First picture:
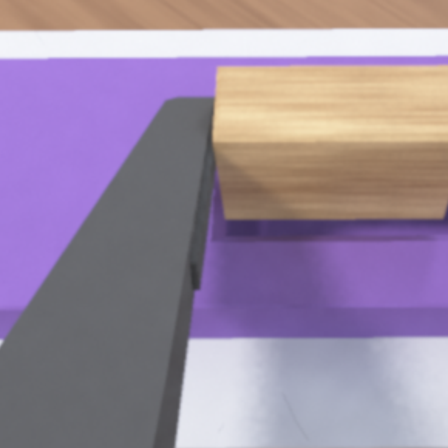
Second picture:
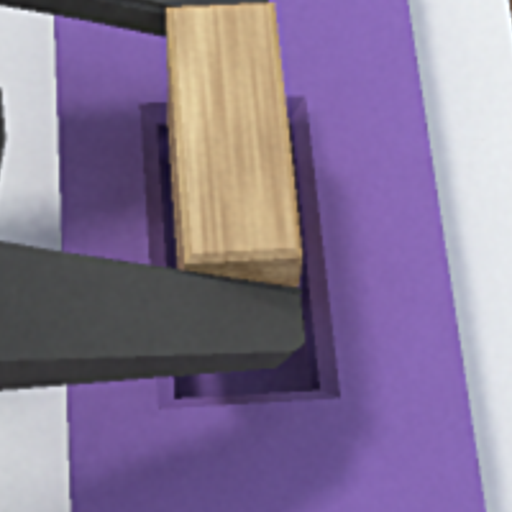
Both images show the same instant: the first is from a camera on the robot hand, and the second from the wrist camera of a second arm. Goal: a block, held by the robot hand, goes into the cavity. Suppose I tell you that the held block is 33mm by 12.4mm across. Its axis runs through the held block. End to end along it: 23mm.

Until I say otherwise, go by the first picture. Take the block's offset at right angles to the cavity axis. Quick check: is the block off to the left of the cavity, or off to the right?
It's off to the left.
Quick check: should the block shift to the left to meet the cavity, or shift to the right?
It should shift to the right.
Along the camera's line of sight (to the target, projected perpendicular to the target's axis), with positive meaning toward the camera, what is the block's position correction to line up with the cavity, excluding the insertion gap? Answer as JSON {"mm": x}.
{"mm": -1.2}
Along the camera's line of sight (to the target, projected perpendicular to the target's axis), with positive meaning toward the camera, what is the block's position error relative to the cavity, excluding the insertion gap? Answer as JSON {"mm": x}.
{"mm": 1.2}
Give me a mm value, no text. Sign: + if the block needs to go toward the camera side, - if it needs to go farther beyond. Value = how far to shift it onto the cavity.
-1.2
